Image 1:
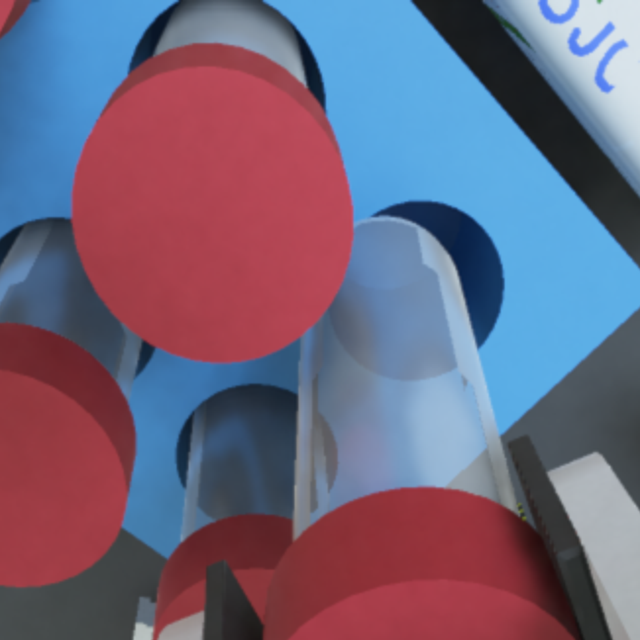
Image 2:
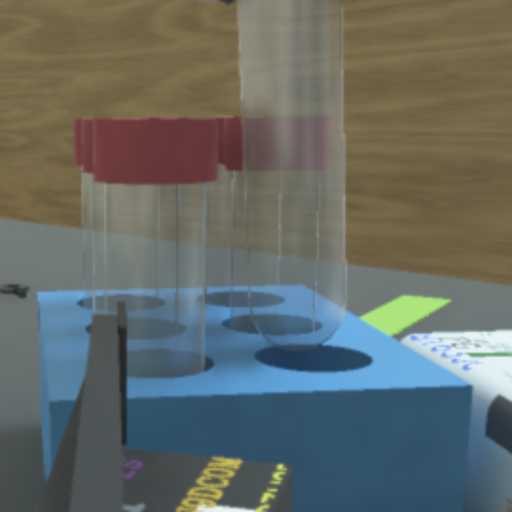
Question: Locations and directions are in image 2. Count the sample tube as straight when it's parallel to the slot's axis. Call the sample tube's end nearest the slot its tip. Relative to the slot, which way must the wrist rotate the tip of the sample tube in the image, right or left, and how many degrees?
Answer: Left, 3 degrees
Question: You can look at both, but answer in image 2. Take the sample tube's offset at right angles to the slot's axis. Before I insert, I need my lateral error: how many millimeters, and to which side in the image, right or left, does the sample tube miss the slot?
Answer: 3.0 mm, left
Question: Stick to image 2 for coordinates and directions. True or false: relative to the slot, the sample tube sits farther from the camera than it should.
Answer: True
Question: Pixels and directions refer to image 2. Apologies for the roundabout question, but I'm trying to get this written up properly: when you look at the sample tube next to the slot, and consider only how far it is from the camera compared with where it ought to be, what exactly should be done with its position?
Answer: Move it closer to the camera
